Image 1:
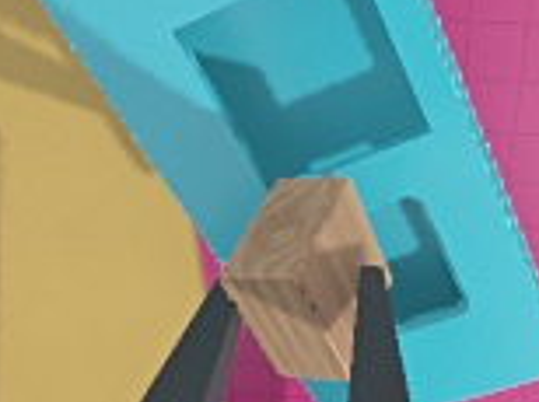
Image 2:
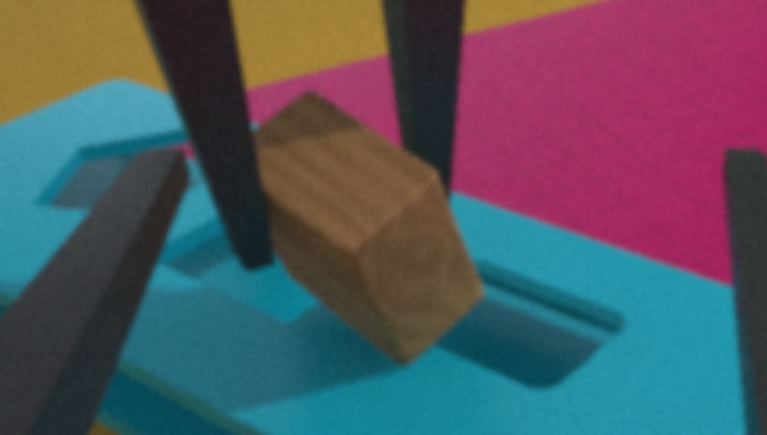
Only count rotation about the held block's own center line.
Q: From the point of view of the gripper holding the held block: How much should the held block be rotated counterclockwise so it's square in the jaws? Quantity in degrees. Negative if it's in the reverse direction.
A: -16
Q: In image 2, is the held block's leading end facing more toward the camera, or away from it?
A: away
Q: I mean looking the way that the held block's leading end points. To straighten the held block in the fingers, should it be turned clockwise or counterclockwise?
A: clockwise
